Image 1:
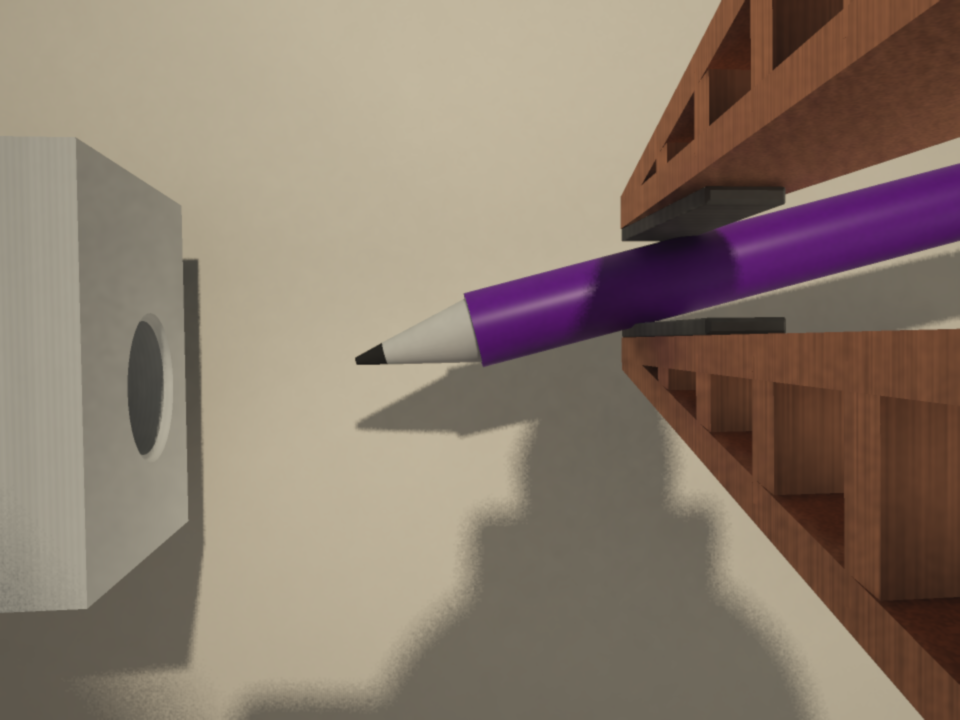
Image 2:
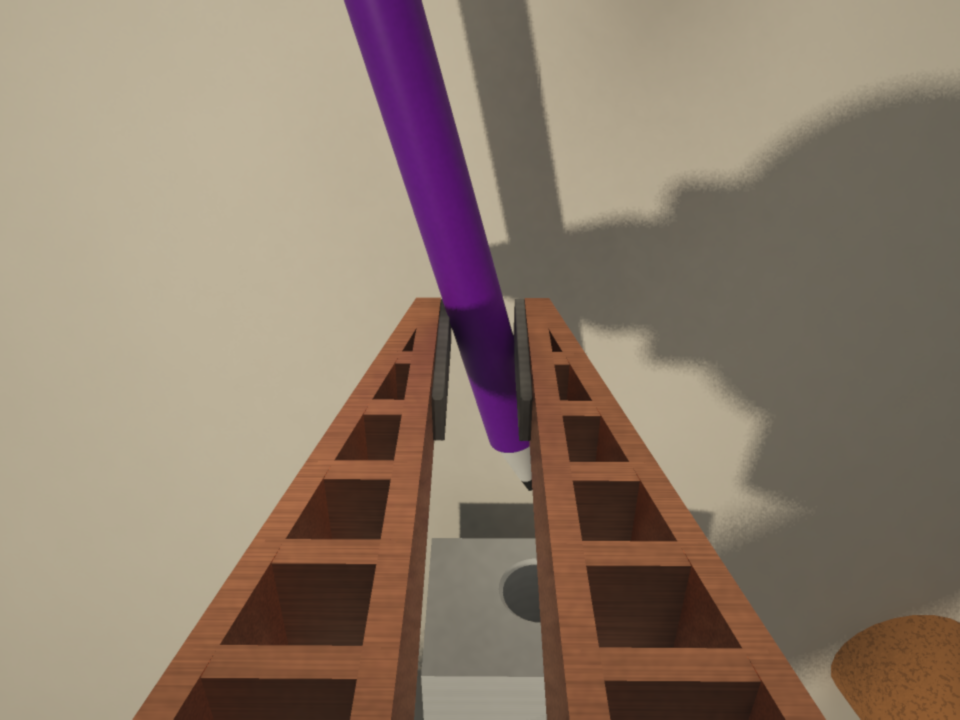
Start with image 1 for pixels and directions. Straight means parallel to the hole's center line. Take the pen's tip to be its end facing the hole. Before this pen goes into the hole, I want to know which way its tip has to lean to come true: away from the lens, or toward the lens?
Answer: Toward the lens
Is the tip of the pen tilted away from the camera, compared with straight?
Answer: Yes
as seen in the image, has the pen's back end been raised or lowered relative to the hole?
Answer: it's been raised.
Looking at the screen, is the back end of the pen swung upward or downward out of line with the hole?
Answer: upward
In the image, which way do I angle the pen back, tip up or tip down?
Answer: Tip up
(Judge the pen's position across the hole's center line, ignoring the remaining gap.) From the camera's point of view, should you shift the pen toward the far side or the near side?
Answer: The near side
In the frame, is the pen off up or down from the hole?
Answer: up
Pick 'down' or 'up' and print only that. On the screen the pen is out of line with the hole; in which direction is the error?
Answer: up
